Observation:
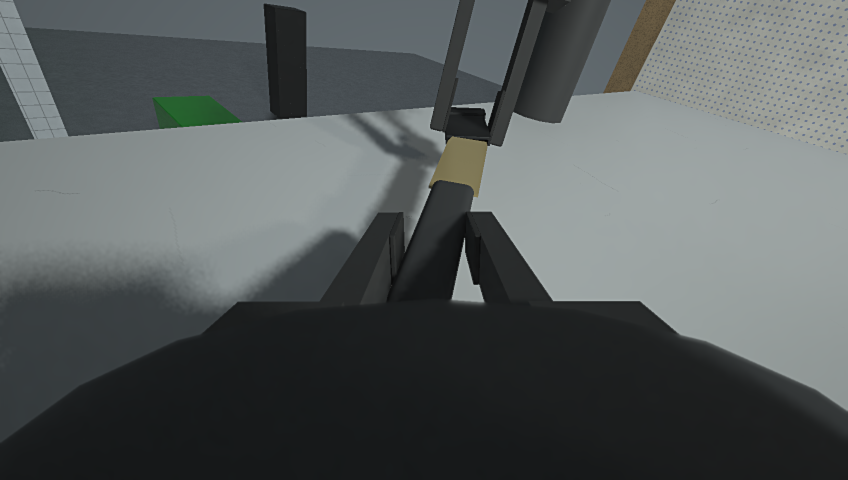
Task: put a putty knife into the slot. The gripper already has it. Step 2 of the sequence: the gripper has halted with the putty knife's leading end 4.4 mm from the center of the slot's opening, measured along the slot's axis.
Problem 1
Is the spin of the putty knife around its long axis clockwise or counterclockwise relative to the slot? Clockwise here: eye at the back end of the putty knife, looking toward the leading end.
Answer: clockwise
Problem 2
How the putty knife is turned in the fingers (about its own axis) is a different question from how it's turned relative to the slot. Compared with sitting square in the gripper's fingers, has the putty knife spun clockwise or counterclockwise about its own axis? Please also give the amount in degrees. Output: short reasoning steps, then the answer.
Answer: Across its leading end, its midline runs from [452, 137] to [485, 142]
Square in the fingers, that would run from [452, 138] to [486, 140]
So it's rolled about 6° clockwise
Answer: clockwise, 6 deg
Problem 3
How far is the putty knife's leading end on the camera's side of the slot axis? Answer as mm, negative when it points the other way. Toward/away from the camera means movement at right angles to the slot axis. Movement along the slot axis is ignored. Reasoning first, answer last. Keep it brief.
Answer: Leading end at [469, 139], slot at [468, 141]
Gap along the axis ≈ 4.4 mm
Pushed straight in, it lands at [468, 137]
Its miss has a component of 3.8 px closer to the camera
Scale that way ≈ 1.5 px/mm
Offset = 3.8 / 1.5 = 2.5 mm
Answer: +2.5
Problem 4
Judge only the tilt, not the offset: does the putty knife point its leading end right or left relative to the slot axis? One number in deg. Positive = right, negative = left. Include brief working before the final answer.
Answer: Leading end at [469, 139]
50 mm back along its center line: [457, 176]
If it were straight, that would be at [477, 178]
The difference has a component of 18.7 px left
At about 1.99 px/mm, that's 18.7 / 1.99 = 9.4 mm
Its back end leans asin(9.4 / 50) = 11° that way, so its leading end points right
Answer: +11
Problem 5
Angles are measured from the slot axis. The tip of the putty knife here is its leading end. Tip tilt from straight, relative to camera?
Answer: 3° away from the camera.
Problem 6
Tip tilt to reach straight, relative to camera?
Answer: 3° toward the camera.
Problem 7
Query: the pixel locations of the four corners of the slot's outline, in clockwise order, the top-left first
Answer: [448, 138], [488, 139], [487, 144], [448, 142]
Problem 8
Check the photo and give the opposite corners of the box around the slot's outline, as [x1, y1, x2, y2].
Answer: [448, 138, 488, 144]
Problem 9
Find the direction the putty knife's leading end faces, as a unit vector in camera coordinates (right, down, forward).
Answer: [0.22, -0.60, 0.77]
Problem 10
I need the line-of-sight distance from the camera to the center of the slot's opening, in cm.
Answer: 23.1 cm
